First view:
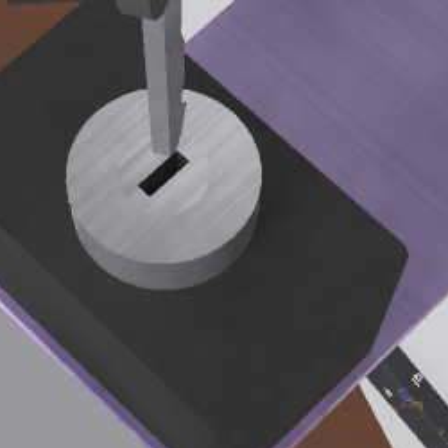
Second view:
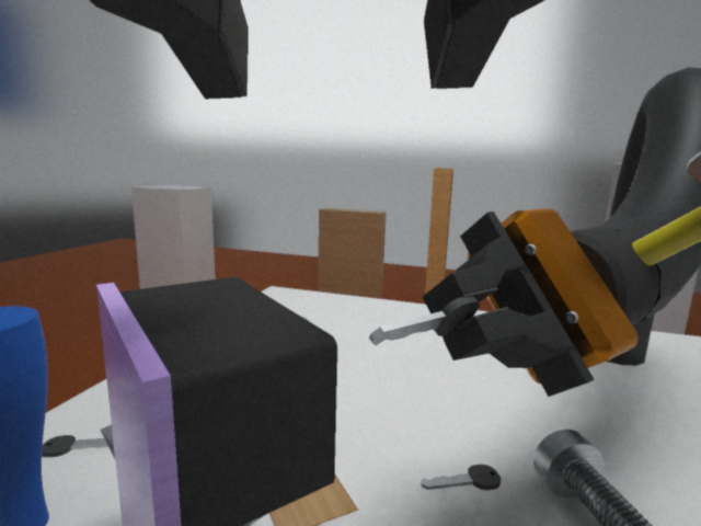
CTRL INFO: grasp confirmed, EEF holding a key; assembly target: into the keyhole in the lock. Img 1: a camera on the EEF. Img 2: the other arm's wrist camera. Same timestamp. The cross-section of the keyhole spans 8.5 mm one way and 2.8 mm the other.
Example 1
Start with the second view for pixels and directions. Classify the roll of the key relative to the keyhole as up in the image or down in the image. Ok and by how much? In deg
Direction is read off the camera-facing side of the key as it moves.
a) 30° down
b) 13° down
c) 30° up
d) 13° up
a

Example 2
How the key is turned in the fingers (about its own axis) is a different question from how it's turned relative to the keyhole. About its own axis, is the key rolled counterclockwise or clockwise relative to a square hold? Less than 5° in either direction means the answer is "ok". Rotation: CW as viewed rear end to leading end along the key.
Clockwise

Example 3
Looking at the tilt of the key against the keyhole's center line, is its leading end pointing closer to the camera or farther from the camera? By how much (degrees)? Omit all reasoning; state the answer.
0°

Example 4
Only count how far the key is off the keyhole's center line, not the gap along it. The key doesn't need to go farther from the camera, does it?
Yes, it does.

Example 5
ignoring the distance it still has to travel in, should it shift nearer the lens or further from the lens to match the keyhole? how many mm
further from the lens, 8 mm
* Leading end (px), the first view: [170, 139]
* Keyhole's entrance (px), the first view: [163, 173]
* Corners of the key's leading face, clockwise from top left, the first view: [163, 129], [181, 133], [176, 149], [158, 145]
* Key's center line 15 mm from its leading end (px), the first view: [167, 73]
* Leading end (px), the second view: [371, 338]
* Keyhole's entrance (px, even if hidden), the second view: [303, 358]
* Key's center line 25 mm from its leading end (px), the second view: [423, 324]
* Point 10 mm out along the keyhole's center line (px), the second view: [328, 351]
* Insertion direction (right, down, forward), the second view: [-0.82, 0.11, -0.57]
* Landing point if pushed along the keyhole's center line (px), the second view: [313, 353]
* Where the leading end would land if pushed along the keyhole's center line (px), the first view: [173, 220]

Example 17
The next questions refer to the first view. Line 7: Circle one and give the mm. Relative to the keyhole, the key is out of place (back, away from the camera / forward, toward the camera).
Forward, toward the camera, 8 mm
